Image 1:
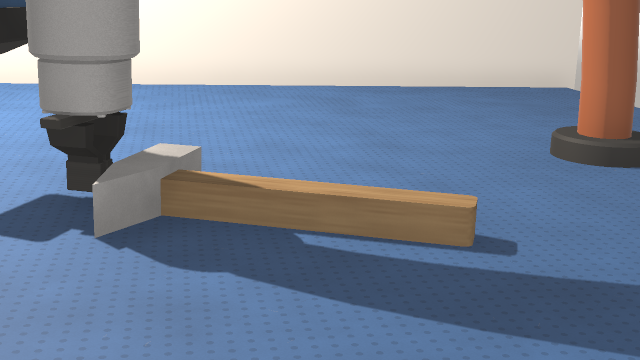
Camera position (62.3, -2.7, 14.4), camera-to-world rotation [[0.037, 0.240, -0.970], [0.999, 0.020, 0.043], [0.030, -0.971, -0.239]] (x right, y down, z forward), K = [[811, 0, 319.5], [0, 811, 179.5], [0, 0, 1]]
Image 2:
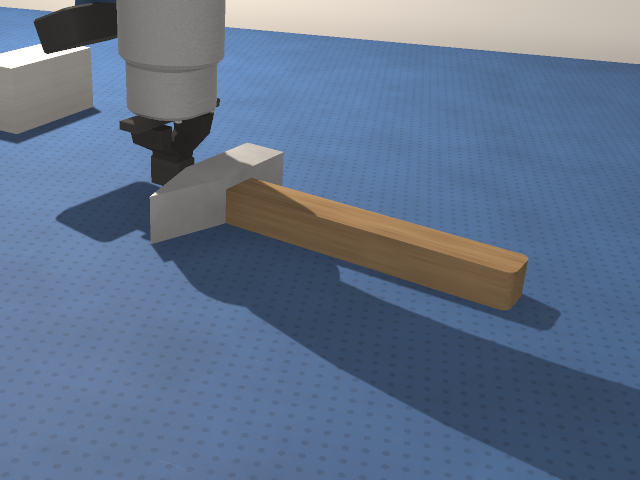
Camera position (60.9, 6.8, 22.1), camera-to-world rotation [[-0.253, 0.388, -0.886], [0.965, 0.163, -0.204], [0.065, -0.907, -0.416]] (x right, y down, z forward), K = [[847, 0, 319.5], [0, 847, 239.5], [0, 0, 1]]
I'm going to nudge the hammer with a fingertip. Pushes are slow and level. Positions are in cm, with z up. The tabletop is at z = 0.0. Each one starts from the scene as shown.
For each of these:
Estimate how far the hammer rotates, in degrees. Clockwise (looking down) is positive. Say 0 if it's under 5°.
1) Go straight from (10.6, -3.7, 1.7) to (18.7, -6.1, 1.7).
51
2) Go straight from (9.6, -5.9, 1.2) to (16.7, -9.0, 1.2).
56
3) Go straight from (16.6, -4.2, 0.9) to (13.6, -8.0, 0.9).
-15
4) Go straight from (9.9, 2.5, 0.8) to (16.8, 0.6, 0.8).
17
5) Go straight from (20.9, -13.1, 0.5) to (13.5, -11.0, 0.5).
11
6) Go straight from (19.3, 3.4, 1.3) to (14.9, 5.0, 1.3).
-14
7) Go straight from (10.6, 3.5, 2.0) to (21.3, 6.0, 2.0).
20
